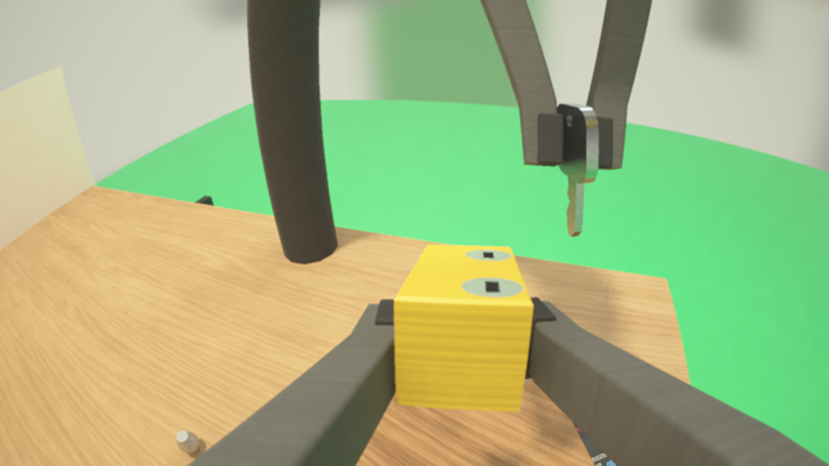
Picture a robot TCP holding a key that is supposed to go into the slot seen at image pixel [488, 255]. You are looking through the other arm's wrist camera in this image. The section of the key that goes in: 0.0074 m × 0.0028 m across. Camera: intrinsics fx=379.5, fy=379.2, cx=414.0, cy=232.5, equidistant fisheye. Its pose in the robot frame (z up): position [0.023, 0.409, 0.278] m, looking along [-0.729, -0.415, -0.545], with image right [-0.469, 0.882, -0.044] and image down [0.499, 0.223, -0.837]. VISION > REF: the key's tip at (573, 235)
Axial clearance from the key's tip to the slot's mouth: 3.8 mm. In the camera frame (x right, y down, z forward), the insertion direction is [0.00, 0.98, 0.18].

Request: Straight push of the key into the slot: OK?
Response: No. Swing the key's rear end 2 degrees to the right and 15 degrees away from the viewer, pivoting on its leading end. Twist it 10 degrees clockwise, as seen from its rear end. Shift the key 26 mm to the left and 20 mm toward the viewer. Then slide it straight in.
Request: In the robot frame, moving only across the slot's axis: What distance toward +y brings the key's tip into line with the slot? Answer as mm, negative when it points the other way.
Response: -23
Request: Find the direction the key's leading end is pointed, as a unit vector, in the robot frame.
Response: [0.10, 0.14, -0.98]
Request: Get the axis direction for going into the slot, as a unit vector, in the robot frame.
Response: [0.36, 0.14, -0.92]
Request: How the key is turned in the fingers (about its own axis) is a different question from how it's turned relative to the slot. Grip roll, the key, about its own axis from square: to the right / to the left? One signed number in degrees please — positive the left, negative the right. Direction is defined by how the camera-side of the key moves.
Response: -16
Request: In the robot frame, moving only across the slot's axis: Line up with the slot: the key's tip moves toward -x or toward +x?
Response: +x
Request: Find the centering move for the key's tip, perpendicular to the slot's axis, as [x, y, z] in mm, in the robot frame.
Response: [22.8, -22.7, 5.3]
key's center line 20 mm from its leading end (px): (575, 176)
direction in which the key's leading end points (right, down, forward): [0.12, 0.91, 0.40]
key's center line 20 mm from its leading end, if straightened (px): (576, 174)
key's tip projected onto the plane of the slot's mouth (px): (572, 246)
